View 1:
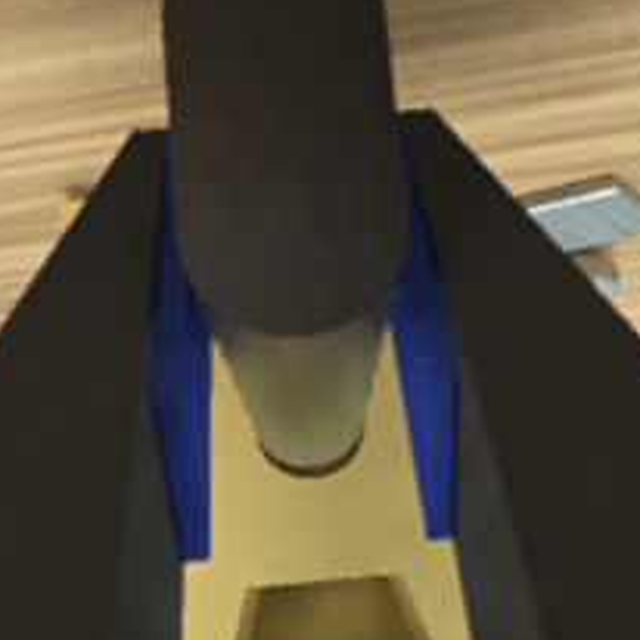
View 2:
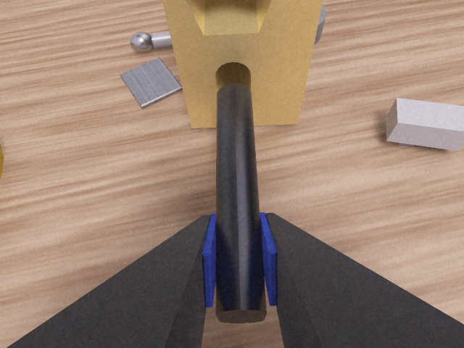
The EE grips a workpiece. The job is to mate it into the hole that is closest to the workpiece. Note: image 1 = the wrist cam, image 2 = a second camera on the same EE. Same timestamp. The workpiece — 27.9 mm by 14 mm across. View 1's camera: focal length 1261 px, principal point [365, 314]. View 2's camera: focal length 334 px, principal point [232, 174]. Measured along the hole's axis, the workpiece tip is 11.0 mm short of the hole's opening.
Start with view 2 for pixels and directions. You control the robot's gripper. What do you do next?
It's lined up and straight, so push it straight in.

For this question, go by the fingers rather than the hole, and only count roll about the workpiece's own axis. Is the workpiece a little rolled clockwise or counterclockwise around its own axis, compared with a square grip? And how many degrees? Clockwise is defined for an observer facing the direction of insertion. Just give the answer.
counterclockwise, 1 degree

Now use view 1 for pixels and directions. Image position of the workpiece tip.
[302, 354]

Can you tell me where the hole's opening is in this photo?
[305, 370]

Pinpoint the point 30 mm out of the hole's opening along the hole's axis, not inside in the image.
[301, 323]

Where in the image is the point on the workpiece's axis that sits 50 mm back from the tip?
[294, 247]

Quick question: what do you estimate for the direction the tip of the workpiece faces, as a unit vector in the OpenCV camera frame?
[-0.03, 0.21, 0.98]

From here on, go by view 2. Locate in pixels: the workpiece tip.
[234, 108]

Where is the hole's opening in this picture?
[233, 88]

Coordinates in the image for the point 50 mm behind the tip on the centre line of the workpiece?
[238, 220]

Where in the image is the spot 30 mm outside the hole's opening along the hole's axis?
[235, 145]

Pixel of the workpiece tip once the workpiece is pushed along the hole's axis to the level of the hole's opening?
[234, 88]

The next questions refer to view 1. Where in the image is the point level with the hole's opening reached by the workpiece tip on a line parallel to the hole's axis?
[304, 369]
